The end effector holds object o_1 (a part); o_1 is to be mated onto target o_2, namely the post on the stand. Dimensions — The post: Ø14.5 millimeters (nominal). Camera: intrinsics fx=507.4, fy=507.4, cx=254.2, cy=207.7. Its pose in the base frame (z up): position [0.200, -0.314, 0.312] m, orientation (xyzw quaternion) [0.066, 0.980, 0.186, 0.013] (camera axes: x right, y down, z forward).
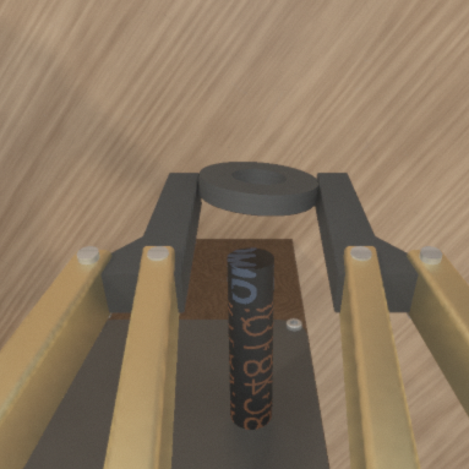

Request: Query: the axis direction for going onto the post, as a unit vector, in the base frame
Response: [0.13, 0.99, 0.00]
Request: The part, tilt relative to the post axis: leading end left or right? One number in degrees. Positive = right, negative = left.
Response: -5
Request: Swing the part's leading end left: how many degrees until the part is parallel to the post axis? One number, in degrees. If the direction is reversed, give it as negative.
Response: -5
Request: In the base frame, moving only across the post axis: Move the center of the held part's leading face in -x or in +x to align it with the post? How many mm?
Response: +x, 2.0 mm
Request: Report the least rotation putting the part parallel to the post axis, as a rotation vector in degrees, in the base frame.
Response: [-2, 0, 5]
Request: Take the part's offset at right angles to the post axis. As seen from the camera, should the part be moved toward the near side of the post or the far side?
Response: far
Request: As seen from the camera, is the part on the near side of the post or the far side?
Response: near
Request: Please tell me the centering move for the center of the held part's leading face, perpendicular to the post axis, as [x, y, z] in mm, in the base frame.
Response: [2.0, -0.3, -2.5]
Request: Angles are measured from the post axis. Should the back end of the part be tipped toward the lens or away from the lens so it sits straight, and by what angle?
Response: Toward the lens, 2°
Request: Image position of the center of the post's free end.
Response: (250, 258)
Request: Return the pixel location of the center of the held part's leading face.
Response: (257, 196)
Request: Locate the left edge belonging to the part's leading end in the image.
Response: (198, 191)
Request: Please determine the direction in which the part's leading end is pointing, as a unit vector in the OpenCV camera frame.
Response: [-0.08, 0.94, 0.33]
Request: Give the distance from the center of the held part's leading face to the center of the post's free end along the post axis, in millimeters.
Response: 21.1 mm
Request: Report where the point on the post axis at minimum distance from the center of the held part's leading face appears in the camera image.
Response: (250, 193)
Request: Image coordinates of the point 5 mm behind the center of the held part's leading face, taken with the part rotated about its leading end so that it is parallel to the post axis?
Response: (257, 179)
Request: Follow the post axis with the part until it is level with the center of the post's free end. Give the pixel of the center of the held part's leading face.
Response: (257, 262)
